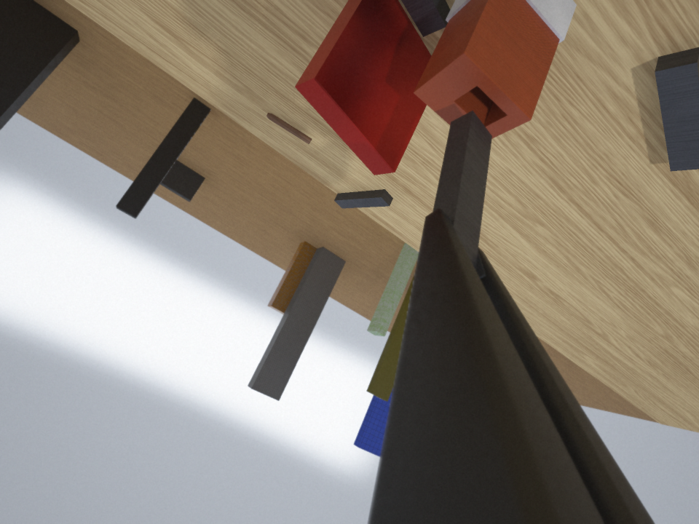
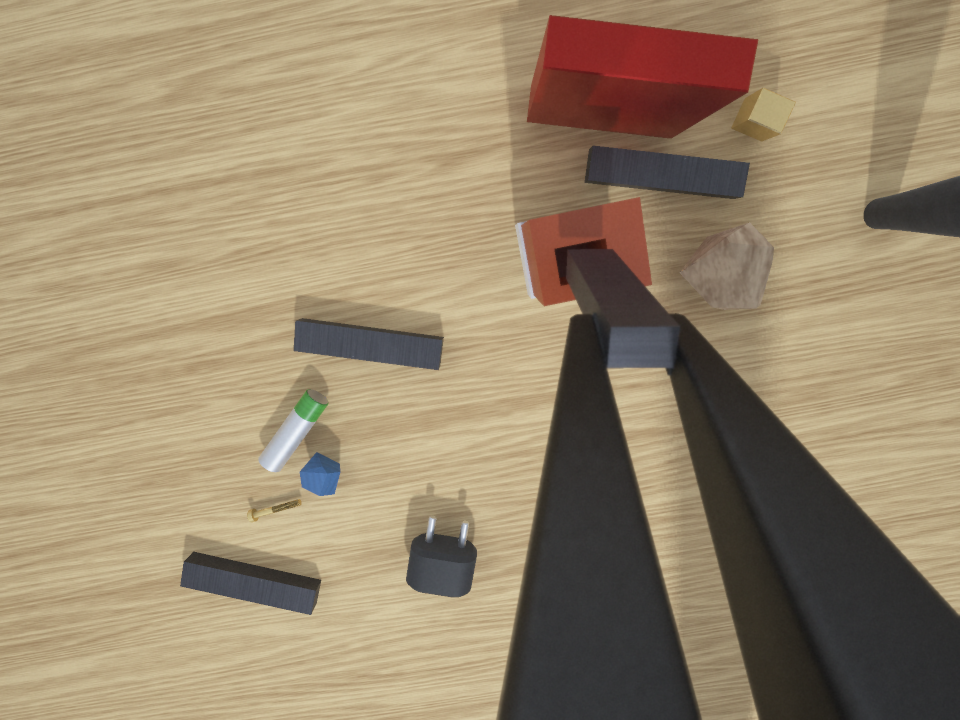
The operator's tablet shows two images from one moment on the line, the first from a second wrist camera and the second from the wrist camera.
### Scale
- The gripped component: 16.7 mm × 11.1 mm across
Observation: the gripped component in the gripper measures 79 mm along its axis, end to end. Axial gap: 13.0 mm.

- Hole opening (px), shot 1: (480,108)
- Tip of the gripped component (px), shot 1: (471,128)
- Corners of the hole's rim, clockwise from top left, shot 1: (453,101), (477,85), (507,115), (482,128)
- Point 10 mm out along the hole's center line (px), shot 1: (473,124)
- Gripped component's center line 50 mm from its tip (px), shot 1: (457,213)
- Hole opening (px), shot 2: (582,262)
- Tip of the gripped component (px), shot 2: (589,263)
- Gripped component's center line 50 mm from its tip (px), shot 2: (617,308)
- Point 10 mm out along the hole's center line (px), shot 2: (587,263)
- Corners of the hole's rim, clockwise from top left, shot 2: (554,248), (605,238), (611,275), (560,286)
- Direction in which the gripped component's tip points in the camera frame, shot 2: [0.01, -0.42, 0.91]
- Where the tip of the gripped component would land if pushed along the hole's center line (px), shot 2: (583,262)
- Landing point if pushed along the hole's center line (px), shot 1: (480,107)
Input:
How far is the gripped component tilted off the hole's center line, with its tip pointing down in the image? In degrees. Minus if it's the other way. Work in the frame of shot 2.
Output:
-13
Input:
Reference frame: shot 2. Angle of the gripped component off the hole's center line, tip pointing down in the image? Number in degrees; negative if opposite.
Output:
-13
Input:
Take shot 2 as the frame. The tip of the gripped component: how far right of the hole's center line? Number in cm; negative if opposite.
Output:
0.01
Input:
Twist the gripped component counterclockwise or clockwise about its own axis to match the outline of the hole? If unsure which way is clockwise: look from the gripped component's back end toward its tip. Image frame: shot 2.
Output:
Counterclockwise
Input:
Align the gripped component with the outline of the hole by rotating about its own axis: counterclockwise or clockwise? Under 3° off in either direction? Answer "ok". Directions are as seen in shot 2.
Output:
Counterclockwise
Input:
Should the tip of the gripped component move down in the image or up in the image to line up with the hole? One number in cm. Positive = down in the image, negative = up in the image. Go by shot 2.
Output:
-0.02
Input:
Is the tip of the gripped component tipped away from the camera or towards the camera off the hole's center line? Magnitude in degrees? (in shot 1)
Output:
Away, 10°
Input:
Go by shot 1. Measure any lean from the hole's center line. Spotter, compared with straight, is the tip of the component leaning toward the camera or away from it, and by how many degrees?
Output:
Away from the camera, 10°
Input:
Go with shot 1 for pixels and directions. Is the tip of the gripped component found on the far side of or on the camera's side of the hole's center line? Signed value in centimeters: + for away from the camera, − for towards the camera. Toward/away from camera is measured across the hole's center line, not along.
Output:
-0.02
